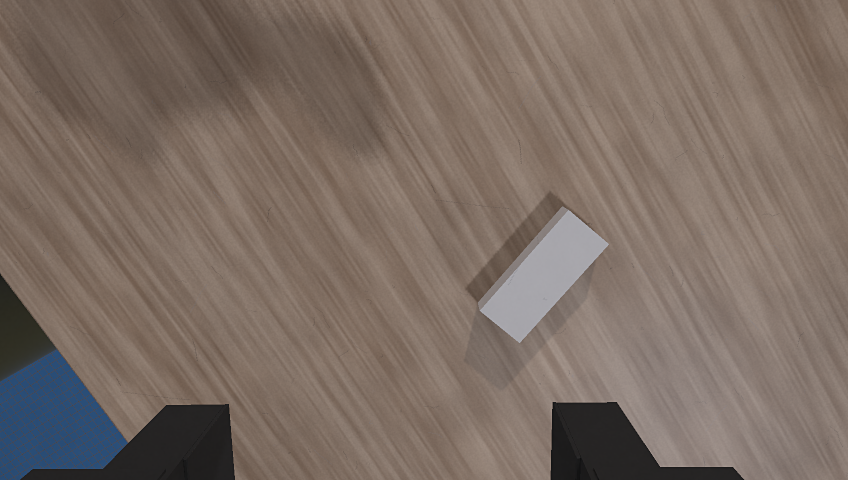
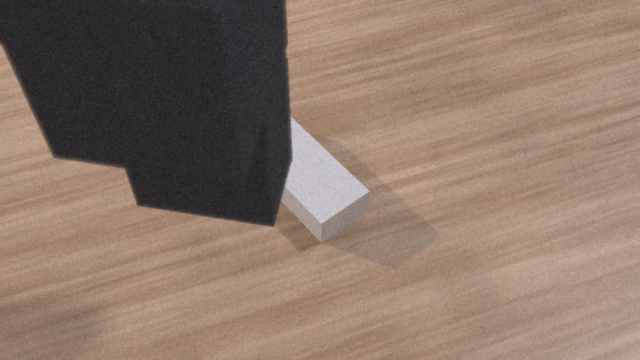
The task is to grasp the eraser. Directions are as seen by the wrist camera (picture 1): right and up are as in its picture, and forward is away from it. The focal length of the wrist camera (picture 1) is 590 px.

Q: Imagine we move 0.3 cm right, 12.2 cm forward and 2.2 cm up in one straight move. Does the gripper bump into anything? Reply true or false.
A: true

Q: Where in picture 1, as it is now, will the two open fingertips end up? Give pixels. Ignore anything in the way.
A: (334, 289) and (493, 288)

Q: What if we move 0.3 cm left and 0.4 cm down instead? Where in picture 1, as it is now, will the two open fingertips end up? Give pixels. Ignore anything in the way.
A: (219, 466) and (537, 465)

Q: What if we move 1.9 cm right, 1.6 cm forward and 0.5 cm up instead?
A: (336, 404) and (618, 403)

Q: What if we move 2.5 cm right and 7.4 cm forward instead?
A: (382, 369) and (580, 367)
